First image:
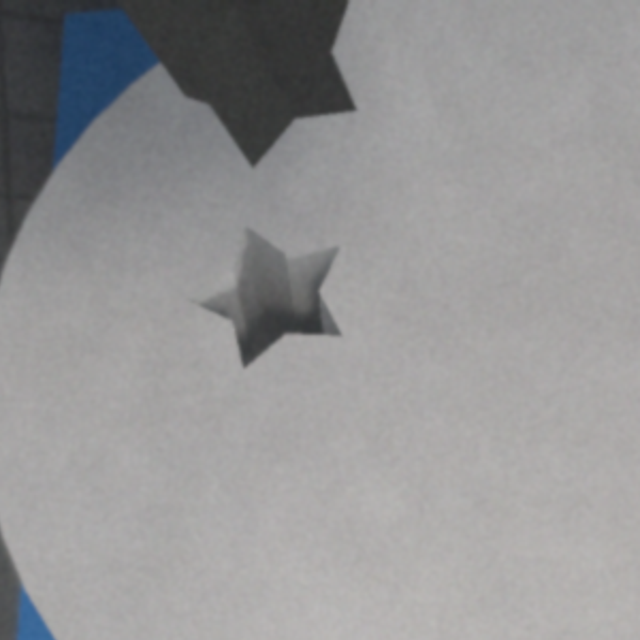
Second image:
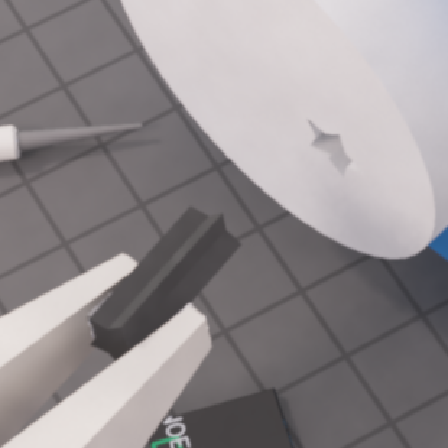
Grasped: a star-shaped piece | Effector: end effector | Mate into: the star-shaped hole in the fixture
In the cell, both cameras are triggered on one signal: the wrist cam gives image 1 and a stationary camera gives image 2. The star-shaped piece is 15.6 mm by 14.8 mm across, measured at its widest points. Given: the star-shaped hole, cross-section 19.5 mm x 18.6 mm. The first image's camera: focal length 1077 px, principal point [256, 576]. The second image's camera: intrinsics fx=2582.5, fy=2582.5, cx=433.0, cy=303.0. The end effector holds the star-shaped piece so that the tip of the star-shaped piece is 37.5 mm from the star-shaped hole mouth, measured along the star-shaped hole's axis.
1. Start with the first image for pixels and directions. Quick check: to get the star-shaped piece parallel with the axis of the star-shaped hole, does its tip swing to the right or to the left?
left

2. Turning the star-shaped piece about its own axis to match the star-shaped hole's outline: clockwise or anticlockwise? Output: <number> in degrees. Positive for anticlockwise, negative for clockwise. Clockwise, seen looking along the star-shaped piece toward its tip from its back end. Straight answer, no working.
-1

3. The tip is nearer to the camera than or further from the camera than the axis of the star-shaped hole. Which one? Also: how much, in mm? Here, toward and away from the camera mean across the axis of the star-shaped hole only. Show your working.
The first image: tip at [276, 74], star-shaped hole at [271, 294]
The second image: tip at [213, 230], star-shaped hole at [332, 149]
Let g be the gap along the axis, d the offset away from the first image's camera, and s the offset to the right in the first image
s ≈ 3.7 mm
In the first image it looks 17.4 mm out along the axis: 0.54 g + 0.84 d - 0.02 s = 17.4
In the second image it looks 34.5 mm out along the axis: 0.93 g + 0.31 d + 0.21 s = 34.5
Solving: g = 37.3 mm, d = -3.2 mm
=> nearer, 3.2 mm

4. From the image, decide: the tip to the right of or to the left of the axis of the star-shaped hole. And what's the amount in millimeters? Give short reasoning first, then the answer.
Tip at [276, 74], star-shaped hole at [271, 294]
Gap along the axis ≈ 37.5 mm
Pushed straight in, it lands at [306, 313]
Its miss has a component of 31.7 px to the right
Scale that way ≈ 8.54 px/mm
Offset = 31.7 / 8.54 = 3.7 mm
=> right, 3.7 mm

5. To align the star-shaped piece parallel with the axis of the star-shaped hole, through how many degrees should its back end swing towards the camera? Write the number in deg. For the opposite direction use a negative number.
-10

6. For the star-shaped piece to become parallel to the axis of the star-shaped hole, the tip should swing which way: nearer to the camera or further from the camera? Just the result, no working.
nearer
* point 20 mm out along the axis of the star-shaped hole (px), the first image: [251, 184]
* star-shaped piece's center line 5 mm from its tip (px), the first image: [257, 40]
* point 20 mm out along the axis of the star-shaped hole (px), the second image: [276, 200]
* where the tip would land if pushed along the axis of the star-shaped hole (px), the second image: [319, 134]
